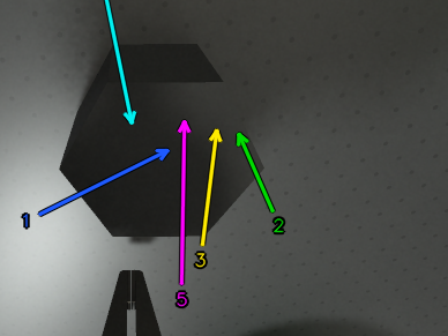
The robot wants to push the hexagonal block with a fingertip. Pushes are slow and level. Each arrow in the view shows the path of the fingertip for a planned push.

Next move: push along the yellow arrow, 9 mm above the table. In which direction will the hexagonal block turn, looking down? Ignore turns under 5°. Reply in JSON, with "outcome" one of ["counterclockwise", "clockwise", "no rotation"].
{"outcome": "counterclockwise"}
